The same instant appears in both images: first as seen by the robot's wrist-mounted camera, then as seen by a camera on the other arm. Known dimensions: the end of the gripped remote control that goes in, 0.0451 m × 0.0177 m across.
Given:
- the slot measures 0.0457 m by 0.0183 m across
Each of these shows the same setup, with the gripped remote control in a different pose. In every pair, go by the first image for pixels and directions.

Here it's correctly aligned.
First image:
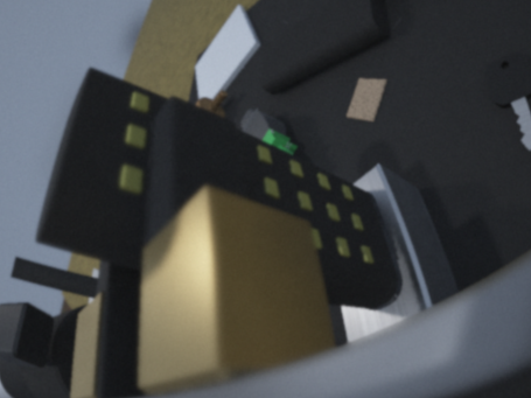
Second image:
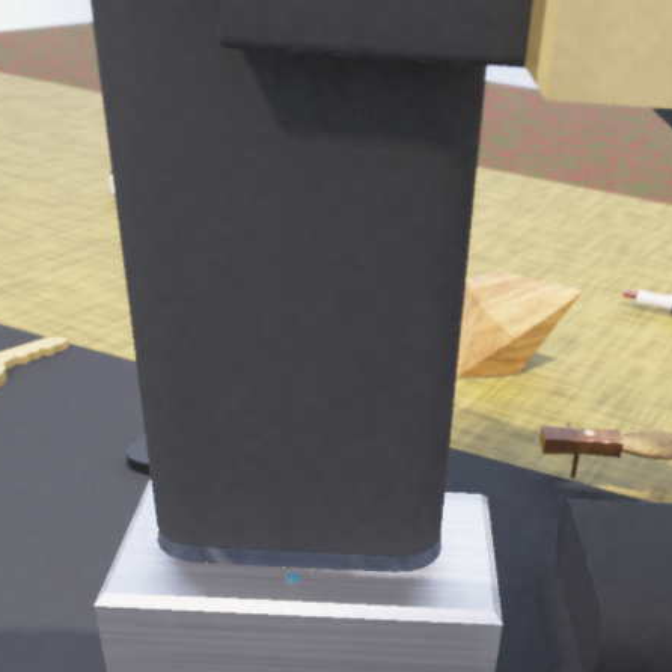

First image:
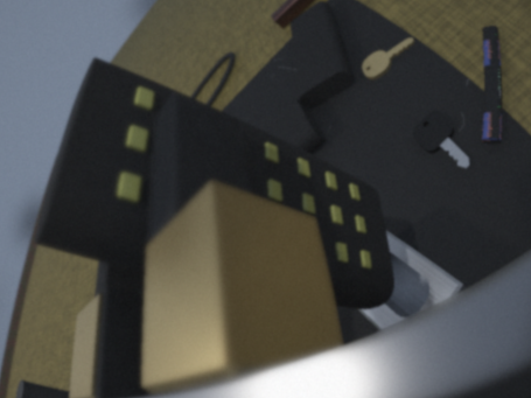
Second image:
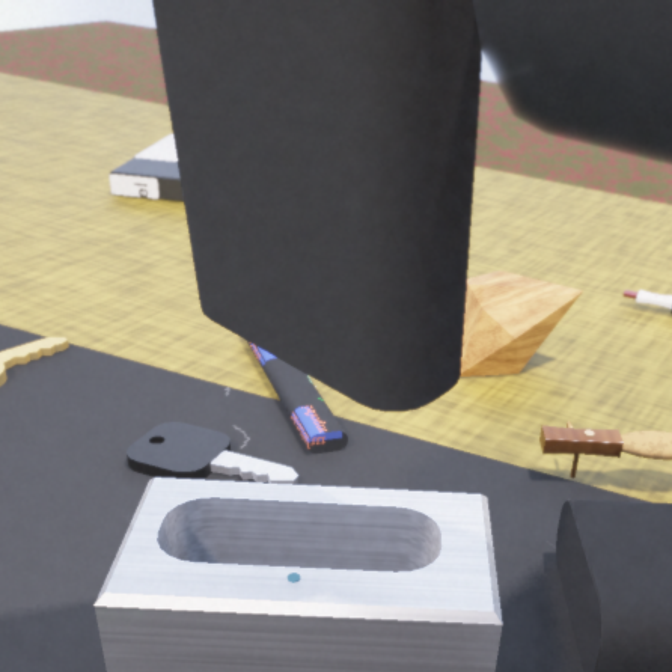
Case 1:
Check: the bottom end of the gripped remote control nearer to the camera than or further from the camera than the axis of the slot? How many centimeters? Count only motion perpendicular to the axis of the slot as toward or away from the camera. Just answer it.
Nearer, 0.37 cm
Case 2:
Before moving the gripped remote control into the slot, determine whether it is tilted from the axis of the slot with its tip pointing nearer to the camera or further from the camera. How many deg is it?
Nearer, 3°
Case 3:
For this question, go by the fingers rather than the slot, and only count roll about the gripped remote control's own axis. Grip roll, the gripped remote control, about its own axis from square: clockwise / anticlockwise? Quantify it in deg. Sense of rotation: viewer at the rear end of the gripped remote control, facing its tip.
Clockwise, 9°
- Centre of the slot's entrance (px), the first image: [385, 275]
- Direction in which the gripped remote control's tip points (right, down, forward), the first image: [0.87, 0.31, 0.38]
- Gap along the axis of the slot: 3.13 cm

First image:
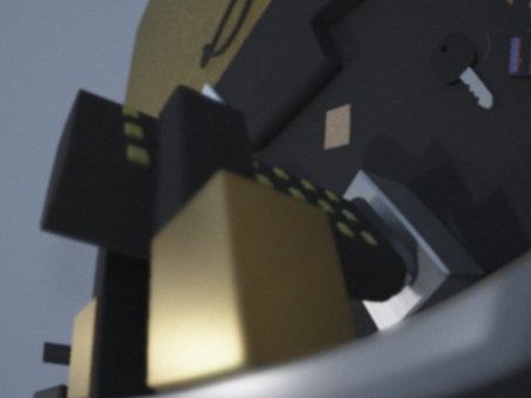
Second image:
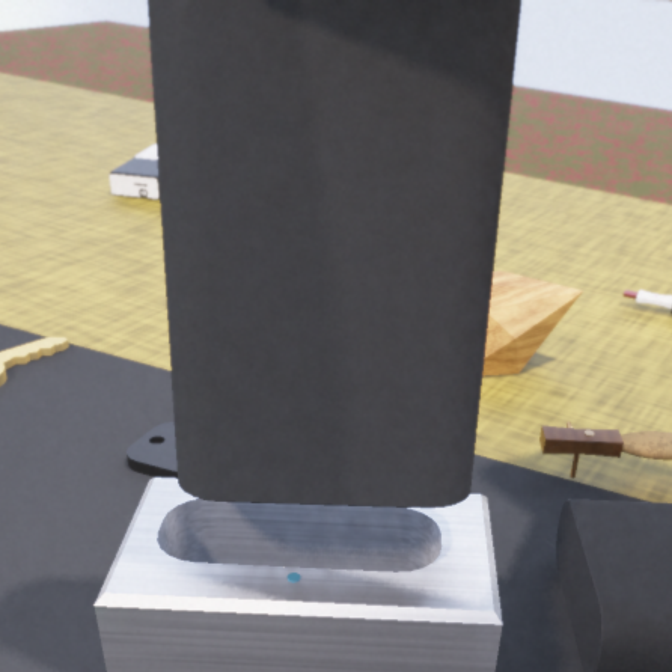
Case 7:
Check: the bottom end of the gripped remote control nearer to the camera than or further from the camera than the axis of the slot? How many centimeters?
Nearer, 0.34 cm
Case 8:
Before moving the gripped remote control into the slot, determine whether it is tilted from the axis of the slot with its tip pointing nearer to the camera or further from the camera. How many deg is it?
Further, 5°
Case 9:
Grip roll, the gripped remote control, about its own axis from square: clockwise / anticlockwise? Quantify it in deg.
Anticlockwise, 21°
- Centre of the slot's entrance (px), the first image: [373, 243]
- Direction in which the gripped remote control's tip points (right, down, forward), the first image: [0.87, 0.31, 0.38]
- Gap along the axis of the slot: 1.01 cm
